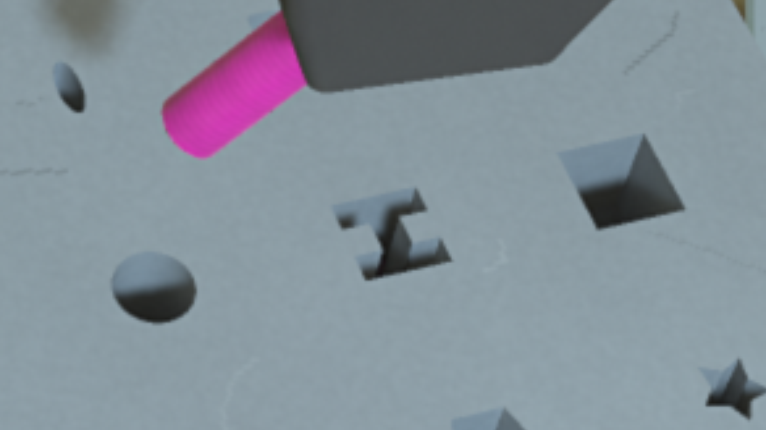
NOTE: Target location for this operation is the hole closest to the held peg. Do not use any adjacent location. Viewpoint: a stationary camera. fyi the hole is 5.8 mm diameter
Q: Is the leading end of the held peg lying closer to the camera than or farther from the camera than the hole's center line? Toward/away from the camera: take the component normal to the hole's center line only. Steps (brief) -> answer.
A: Leading end at [187, 129], hole at [153, 287]
Gap along the axis ≈ 16.9 mm
Pushed straight in, it lands at [154, 275]
Its miss has a component of 12.1 px farther from the camera
Scale that way ≈ 12.2 px/mm
Offset = 12.1 / 12.2 = 1.0 mm
So: farther
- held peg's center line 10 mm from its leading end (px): [288, 51]
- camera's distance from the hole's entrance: 23.4 cm
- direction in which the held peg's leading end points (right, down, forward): [-0.56, 0.53, 0.64]
